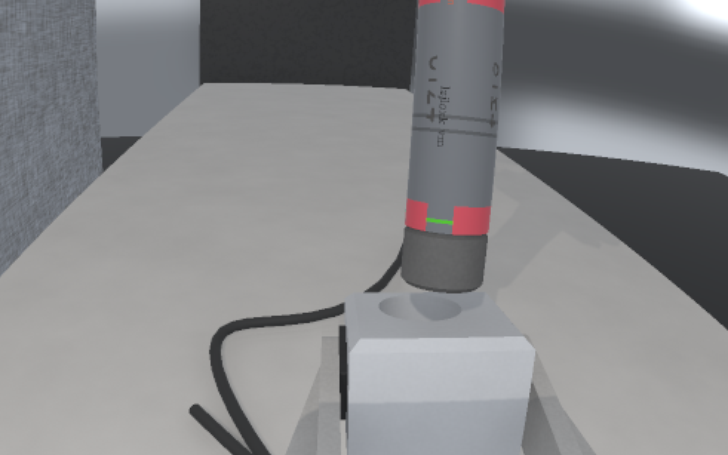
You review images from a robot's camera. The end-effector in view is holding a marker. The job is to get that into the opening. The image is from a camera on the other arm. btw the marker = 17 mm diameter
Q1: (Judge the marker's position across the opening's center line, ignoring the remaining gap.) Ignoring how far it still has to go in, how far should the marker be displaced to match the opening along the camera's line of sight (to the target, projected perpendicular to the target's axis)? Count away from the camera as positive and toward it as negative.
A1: +6 mm

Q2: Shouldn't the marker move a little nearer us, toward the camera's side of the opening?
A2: No

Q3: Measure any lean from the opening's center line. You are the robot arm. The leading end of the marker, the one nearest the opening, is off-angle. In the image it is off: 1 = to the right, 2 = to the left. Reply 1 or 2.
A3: 2

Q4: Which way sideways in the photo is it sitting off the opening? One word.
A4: right
